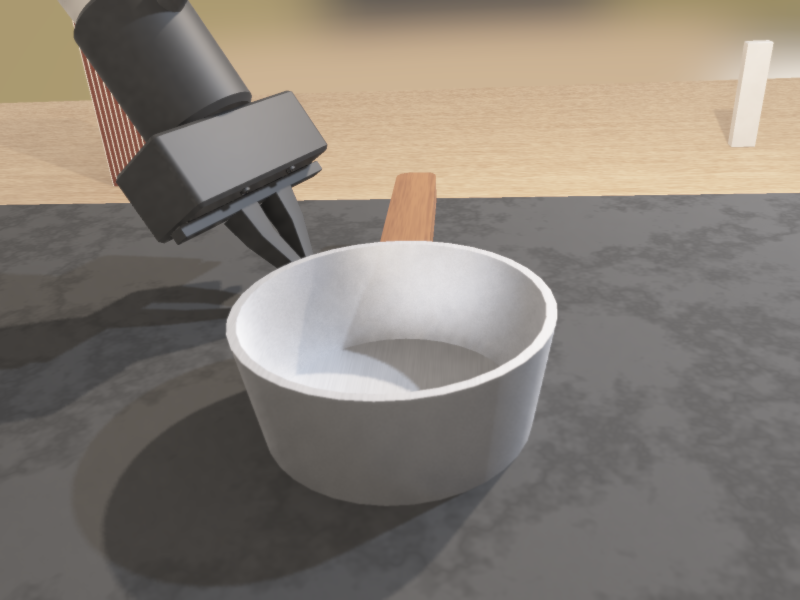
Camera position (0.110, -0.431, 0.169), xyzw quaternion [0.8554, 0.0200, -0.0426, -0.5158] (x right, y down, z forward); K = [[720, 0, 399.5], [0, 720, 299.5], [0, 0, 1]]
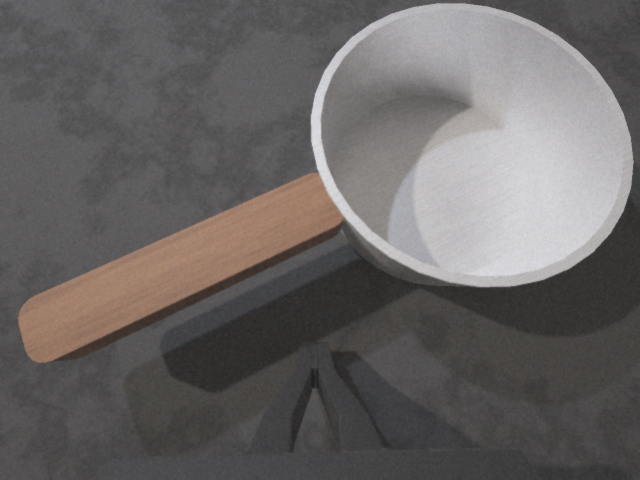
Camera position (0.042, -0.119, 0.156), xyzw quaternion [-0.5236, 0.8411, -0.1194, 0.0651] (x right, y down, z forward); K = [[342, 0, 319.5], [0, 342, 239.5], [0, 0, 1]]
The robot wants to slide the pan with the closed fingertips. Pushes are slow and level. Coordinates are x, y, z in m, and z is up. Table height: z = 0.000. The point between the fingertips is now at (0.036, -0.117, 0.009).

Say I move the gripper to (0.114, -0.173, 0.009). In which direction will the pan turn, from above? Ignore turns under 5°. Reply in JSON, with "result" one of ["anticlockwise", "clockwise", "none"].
{"result": "clockwise"}
